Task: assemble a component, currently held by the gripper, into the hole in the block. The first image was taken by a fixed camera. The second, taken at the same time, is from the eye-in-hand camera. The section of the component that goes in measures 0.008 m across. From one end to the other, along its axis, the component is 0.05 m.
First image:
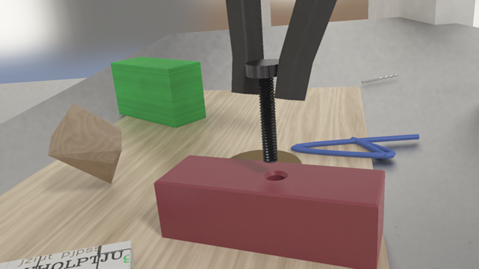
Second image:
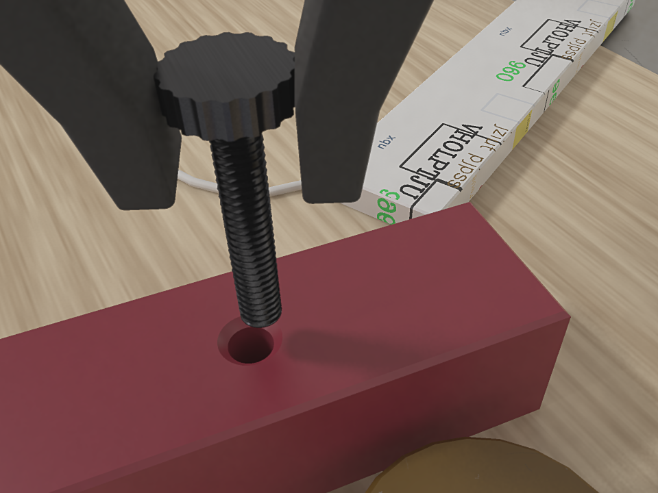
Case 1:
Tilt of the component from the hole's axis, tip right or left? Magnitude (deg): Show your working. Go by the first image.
Tip at (270, 160)
50 mm back along its center line: (264, 63)
If it were straight, that would be at (264, 63)
The difference has a component of 0.0 px left
At about 2.11 px/mm, that's 0.0 / 2.11 = 0.0 mm
Its upper end leans asin(0.0 / 50) = 0° that way
Final answer: 0°
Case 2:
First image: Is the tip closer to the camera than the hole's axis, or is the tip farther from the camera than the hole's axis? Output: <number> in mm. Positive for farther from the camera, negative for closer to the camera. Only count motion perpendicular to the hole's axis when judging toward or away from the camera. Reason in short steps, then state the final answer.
The first image: tip at (270, 160), hole at (275, 175)
The second image: tip at (261, 312), hole at (249, 339)
Let g be the gap along the axis, d the offset away from the first image's camera, and s the offset to the right in the first image
s ≈ -2.1 mm
In the first image it looks 7.9 mm out along the axis: 0.91 g + 0.41 d = 7.9
In the second image it looks 4.4 mm out along the axis: 0.64 g - 0.68 d - 0.37 s = 4.4
Solving: g = 7.8 mm, d = 2.0 mm
Final answer: 2.0
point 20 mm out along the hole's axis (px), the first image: (273, 139)
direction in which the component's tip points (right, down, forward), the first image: [0.08, 0.94, 0.32]
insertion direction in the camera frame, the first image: [0.08, 0.94, 0.32]
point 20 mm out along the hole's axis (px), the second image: (237, 266)
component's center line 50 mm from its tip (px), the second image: (226, 67)
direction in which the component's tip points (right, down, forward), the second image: [0.02, 0.73, 0.69]
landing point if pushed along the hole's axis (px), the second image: (265, 339)
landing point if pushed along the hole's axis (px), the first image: (271, 174)
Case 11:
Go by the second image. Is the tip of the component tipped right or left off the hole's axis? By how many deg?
0°
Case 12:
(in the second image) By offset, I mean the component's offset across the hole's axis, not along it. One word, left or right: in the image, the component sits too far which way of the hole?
right
